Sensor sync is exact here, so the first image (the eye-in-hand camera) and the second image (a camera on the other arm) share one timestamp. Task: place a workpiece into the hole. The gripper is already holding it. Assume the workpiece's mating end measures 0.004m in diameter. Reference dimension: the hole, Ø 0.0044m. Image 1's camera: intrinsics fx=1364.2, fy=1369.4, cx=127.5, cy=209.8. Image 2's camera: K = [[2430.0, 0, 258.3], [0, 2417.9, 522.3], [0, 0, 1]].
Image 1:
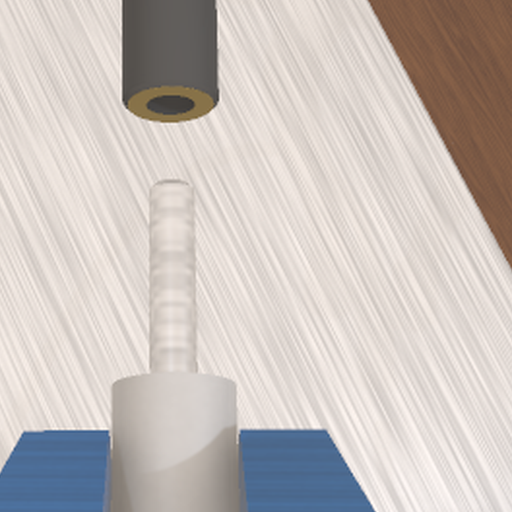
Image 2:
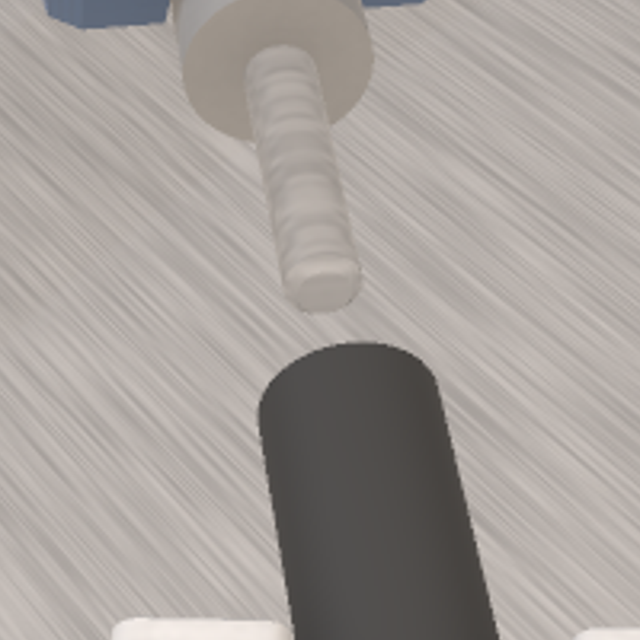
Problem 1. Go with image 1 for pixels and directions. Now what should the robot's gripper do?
It's lined up and straight, so slide it straight in.
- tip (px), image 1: (171, 184)
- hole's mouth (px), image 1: (170, 104)
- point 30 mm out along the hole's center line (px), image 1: (174, 438)
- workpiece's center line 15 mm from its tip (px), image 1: (173, 351)
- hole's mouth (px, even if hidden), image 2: (347, 402)
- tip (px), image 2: (324, 292)
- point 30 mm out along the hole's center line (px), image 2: (268, 19)
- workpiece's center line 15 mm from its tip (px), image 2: (285, 102)
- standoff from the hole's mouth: 7.6 mm
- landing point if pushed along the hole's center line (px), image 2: (347, 402)
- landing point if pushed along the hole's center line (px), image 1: (170, 104)
